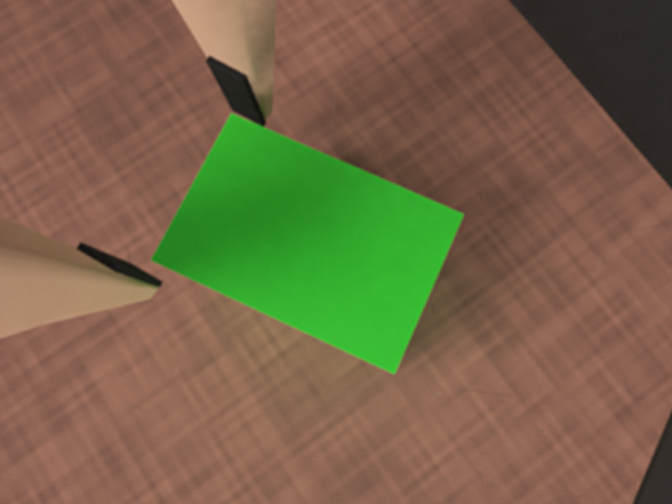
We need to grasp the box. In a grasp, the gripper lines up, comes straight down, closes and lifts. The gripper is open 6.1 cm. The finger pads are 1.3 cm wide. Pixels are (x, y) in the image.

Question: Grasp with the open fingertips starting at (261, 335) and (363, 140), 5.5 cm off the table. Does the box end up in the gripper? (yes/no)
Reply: yes
